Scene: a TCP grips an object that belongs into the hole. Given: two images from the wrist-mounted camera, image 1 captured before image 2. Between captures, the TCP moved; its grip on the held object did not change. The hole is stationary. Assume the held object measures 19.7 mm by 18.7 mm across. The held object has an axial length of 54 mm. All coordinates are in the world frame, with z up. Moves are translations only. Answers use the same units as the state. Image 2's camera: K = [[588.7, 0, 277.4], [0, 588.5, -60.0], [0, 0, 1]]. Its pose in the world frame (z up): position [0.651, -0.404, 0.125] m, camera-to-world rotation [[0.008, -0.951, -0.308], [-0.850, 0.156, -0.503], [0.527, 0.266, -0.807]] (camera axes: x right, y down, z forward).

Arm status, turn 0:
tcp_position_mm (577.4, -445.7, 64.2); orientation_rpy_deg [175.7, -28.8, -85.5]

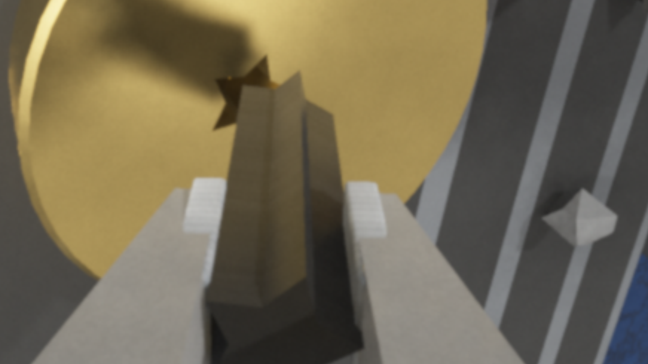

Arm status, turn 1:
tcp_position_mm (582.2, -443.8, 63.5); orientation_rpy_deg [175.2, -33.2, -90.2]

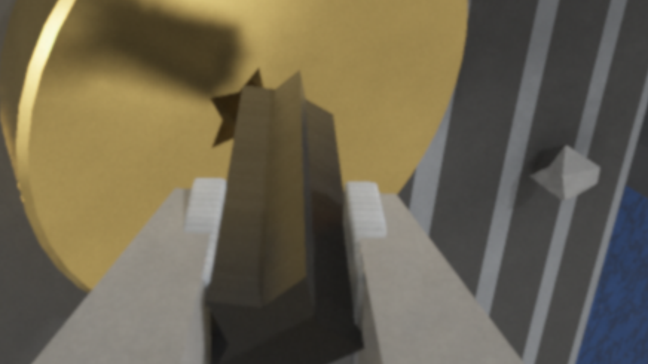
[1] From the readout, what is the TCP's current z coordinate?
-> 63.5 mm

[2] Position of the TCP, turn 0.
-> (577.4, -445.7, 64.2)
